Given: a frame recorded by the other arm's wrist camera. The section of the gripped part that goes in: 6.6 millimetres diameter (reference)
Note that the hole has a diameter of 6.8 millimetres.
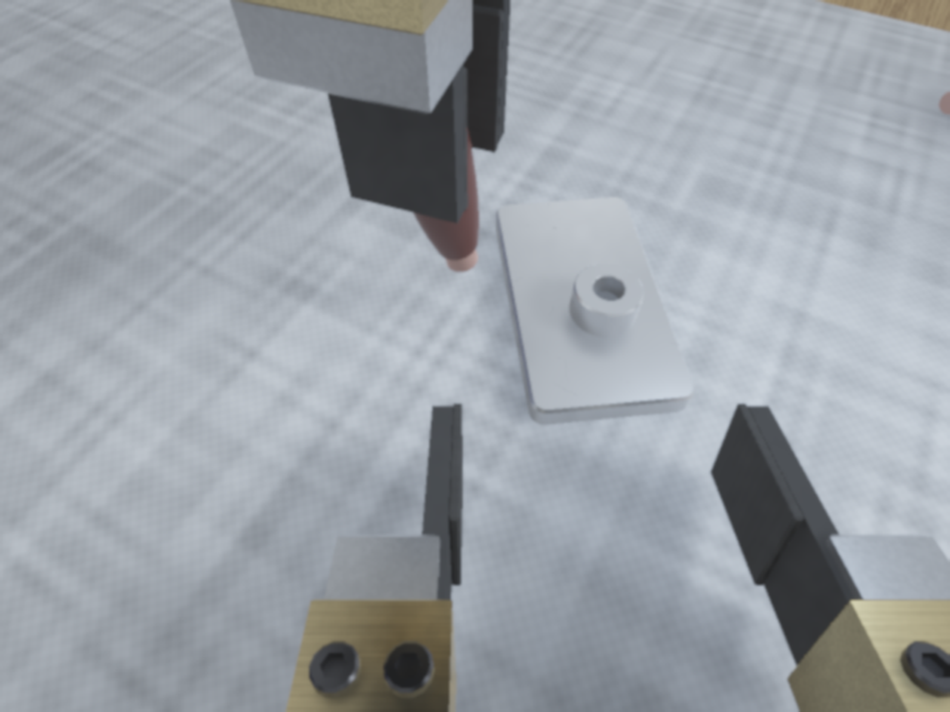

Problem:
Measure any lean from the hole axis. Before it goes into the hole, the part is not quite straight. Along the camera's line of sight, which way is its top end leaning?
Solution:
Toward the camera

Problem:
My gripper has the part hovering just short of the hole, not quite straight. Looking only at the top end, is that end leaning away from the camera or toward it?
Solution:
Toward the camera.

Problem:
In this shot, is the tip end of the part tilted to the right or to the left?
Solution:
It's tilted to the right.

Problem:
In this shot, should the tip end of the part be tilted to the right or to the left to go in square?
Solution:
It should be tilted to the left.
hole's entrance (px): (609, 287)
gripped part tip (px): (462, 260)
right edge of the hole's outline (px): (625, 289)
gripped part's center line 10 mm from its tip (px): (452, 227)
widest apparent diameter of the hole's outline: 33 px
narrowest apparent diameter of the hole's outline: 24 px
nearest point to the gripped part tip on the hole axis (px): (614, 270)
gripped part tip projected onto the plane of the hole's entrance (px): (462, 277)
